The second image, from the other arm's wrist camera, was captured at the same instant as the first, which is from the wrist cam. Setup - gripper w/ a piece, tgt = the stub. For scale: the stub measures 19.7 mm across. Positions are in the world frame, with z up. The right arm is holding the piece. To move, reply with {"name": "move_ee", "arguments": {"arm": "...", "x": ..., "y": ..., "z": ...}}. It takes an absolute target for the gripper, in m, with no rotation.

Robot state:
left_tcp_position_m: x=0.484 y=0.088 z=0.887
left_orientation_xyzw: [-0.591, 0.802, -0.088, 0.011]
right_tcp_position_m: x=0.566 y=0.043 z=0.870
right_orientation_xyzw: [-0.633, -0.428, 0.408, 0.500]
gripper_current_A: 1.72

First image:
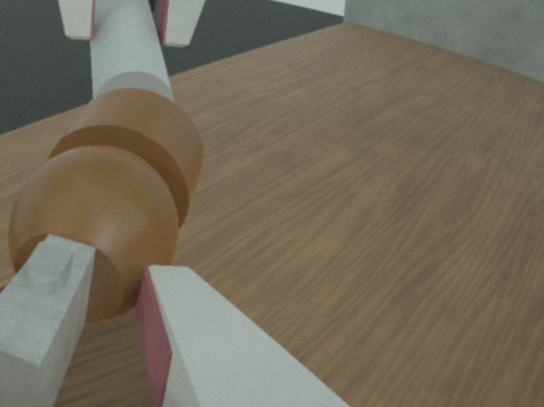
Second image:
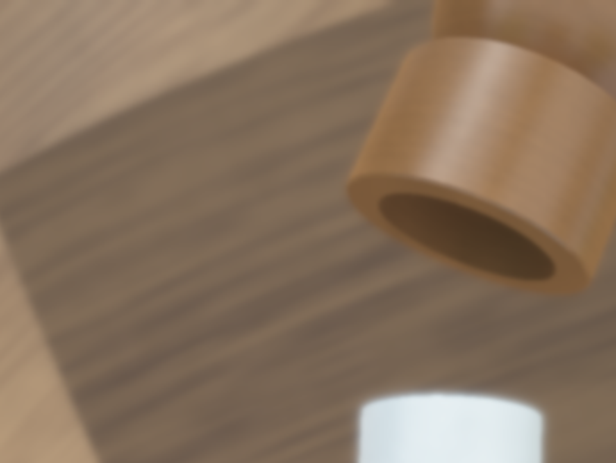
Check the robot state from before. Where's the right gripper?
x=0.566 y=0.043 z=0.870
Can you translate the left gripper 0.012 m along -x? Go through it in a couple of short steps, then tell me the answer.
Now at x=0.484 y=0.088 z=0.887
Move by x=-0.012 y=0.000 z=0.000
x: 0.484 - 0.012 = 0.472
y: 0.088 + 0.000 = 0.088
z: 0.887 + 0.000 = 0.887
=> {"name": "move_ee", "arguments": {"arm": "left", "x": 0.472, "y": 0.088, "z": 0.887}}
